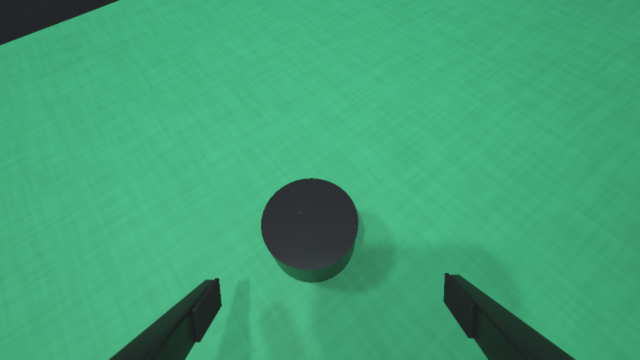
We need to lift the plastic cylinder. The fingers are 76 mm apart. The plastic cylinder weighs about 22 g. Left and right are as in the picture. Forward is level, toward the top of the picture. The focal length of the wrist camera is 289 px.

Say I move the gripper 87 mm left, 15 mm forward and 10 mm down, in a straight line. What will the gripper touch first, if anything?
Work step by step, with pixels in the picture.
Path of the gripper's tip: (331, 289) to (116, 255)
Height above the table: 21 mm to 11 mm
After 36 mm, a finger hits the plastic cylinder at (339, 259).
Answer: The plastic cylinder

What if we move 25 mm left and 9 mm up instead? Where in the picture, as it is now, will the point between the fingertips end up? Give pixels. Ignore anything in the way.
(251, 286)

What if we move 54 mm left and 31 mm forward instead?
(195, 209)
